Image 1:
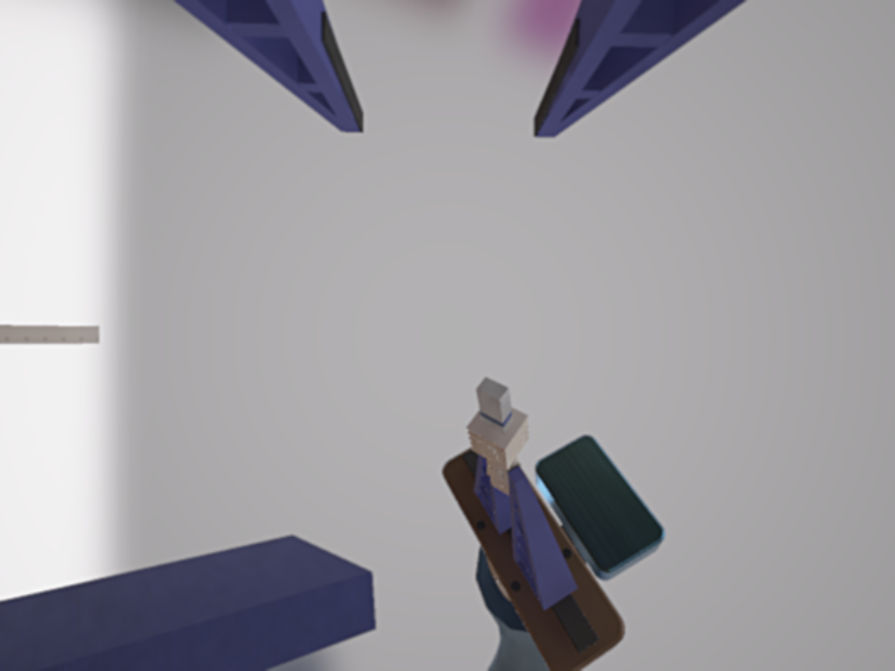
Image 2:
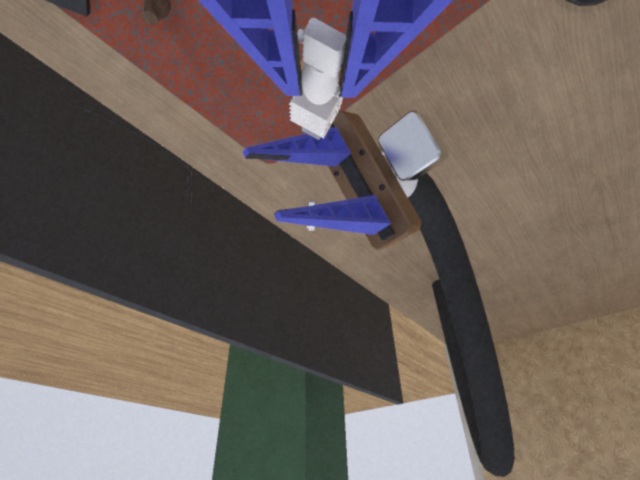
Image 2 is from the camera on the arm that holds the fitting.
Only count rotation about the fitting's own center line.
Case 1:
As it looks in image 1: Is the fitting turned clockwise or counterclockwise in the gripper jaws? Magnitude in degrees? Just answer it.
Counterclockwise, 26.5°
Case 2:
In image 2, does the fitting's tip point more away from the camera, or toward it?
Away
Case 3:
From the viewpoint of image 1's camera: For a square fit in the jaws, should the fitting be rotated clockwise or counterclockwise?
Clockwise
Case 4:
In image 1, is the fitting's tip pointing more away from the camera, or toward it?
Toward
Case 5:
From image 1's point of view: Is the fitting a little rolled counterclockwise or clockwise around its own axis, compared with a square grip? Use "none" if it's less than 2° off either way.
Counterclockwise
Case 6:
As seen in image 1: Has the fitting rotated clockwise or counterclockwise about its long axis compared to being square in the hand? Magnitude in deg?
Counterclockwise, 26.5°
